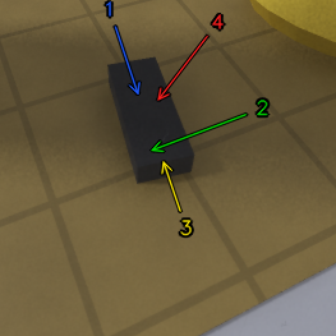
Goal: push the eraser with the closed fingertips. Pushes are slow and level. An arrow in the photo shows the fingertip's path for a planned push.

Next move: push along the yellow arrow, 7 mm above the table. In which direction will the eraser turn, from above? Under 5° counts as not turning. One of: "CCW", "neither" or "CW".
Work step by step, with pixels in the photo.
The push goes from (180, 211) to (163, 162).
In the photo, it goes mostly up.
The center of mass is at (146, 115).
The push's line passes through the center of mass.
Pushing up, through the center of mass, slides it with almost no turn.
Answer: neither
